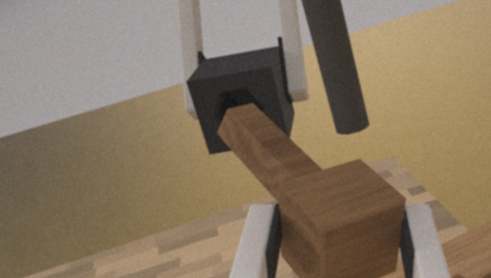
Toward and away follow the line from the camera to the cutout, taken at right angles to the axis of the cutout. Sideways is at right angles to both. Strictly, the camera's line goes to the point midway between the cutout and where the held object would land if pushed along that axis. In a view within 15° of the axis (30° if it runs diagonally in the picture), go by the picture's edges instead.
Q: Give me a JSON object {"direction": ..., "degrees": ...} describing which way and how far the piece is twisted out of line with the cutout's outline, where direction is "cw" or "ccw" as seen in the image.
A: {"direction": "cw", "degrees": 10}

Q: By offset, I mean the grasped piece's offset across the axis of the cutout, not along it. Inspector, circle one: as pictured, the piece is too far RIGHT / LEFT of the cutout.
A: Right

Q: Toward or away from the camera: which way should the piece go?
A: Away from the camera

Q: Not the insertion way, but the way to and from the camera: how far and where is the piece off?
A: 3.5 mm too close to the camera

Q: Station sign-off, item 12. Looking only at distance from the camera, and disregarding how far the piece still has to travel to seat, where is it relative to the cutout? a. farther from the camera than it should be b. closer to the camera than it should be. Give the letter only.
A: b

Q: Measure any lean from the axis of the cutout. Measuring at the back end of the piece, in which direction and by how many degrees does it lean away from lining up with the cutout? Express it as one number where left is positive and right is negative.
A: -33°
